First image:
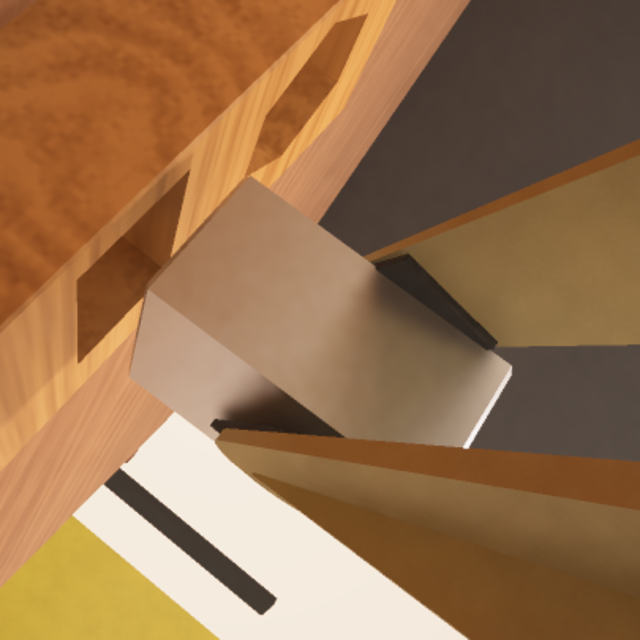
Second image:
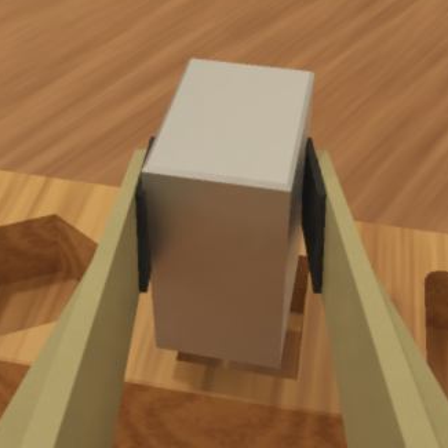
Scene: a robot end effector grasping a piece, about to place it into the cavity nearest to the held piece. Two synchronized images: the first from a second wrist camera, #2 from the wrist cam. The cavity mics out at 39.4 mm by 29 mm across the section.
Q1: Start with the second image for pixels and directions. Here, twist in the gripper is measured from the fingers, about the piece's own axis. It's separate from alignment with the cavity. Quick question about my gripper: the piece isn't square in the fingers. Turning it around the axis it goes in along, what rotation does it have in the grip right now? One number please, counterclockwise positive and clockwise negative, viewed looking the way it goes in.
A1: -11°
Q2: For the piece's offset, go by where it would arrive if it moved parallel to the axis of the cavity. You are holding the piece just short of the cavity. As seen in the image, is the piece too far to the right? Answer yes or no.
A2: No
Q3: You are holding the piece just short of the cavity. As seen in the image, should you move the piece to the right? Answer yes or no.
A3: Yes
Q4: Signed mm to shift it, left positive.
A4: -4 mm
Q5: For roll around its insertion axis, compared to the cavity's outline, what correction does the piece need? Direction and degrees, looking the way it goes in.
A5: Counterclockwise 2°
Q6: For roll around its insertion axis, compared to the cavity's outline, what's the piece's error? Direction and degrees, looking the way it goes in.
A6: Clockwise 2°
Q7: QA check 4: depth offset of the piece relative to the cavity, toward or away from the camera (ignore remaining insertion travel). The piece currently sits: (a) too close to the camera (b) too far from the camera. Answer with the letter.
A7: a
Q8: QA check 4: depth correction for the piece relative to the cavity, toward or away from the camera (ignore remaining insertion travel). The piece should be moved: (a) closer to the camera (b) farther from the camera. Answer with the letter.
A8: b
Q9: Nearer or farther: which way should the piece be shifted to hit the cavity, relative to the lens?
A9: Farther
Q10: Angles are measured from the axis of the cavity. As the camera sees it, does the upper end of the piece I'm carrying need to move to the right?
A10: Yes
